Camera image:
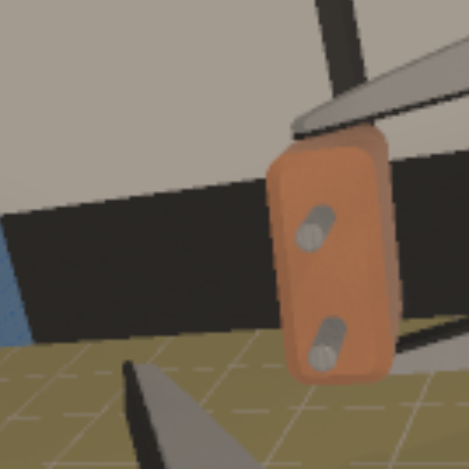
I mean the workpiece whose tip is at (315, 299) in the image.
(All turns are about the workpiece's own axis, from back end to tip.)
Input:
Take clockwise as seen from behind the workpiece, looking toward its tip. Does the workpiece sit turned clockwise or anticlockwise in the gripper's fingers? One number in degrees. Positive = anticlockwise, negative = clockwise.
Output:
+7.1
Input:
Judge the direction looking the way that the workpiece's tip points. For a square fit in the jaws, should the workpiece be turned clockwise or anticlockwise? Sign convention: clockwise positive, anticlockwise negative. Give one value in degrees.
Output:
+7.1
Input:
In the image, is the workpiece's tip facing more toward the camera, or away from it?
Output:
toward
